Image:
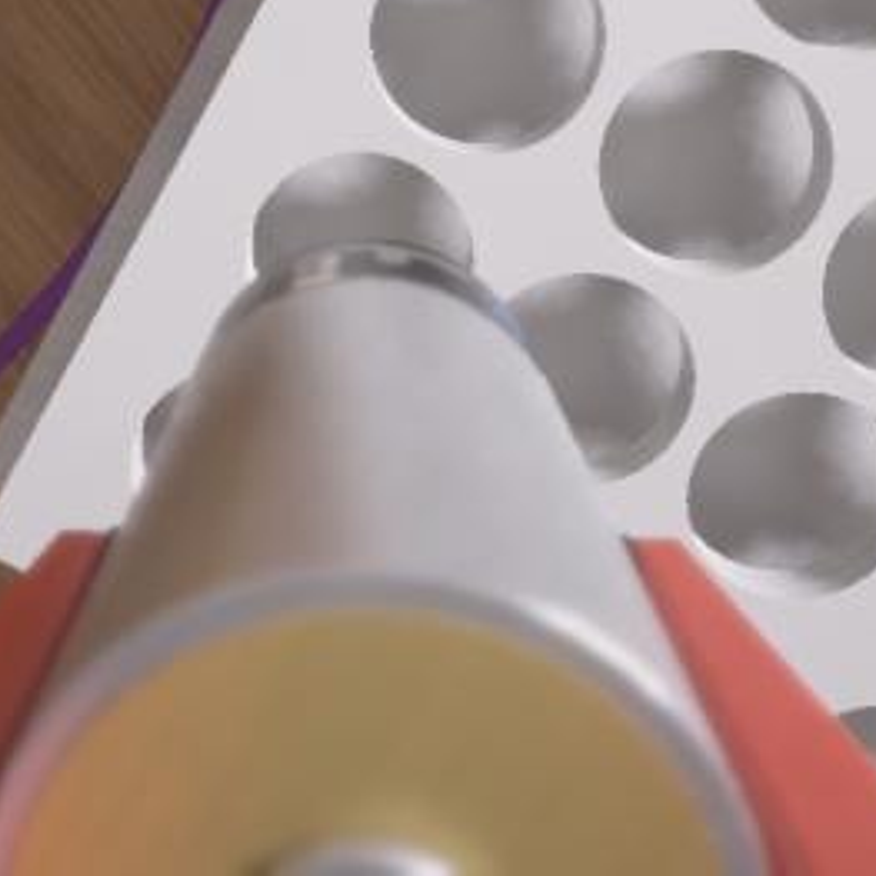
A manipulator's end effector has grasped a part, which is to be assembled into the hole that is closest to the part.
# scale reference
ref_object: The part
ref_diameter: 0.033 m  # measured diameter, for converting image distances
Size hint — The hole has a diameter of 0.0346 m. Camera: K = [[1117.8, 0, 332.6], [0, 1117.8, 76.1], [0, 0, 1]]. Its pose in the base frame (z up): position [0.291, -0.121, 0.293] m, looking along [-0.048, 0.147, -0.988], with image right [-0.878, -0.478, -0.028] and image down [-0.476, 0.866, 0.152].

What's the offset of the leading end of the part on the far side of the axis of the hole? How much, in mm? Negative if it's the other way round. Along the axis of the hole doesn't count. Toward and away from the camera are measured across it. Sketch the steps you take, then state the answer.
Leading end at (367, 408), hole at (359, 262)
Gap along the axis ≈ 63.5 mm
Pushed straight in, it lands at (366, 220)
Its miss has a component of 42.1 px closer to the camera
Scale that way ≈ 6.39 px/mm
Offset = 42.1 / 6.39 = 6.6 mm
Answer: -6.6
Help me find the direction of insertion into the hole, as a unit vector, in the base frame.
[0.00, 0.00, -1.00]
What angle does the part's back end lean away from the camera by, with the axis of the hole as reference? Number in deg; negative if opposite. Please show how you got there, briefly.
If it were straight, the part would be seen about 25° from end-on
It's seen about 21° from end-on
Its back end leans 25 - 21 = 4° closer to the camera, so its leading end points farther from the camera
Answer: -4
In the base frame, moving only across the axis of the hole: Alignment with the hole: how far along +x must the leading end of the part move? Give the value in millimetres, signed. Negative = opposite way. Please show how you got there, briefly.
Move right ≈ -1.0 mm, along [-0.88, -0.48, 0.00]
Move farther from the camera ≈ 6.6 mm, along [-0.48, 0.88, 0.00]
x: -1.0 × -0.88 + 6.6 × -0.48 = -2.3 mm
Answer: -2.3
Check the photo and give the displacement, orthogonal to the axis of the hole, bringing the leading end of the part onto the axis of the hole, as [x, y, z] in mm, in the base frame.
[-2.3, 6.3, 0.0]
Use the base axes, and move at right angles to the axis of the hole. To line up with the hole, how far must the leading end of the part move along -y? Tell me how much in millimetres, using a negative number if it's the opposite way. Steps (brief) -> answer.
Move right ≈ -1.0 mm, along [-0.88, -0.48, 0.00]
Move farther from the camera ≈ 6.6 mm, along [-0.48, 0.88, 0.00]
y: -1.0 × -0.48 + 6.6 × 0.88 = 6.3 mm
Answer: -6.3
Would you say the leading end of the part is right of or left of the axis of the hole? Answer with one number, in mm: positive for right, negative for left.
1.0
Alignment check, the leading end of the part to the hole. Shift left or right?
left
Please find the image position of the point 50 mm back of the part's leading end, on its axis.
(366, 776)
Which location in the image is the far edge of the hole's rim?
(359, 370)
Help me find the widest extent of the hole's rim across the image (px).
228 px
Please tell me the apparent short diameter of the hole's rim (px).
217 px
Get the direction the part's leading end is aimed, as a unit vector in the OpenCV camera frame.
[0.03, -0.07, 1.00]
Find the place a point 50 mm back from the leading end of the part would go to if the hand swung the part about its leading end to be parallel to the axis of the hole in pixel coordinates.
(369, 850)
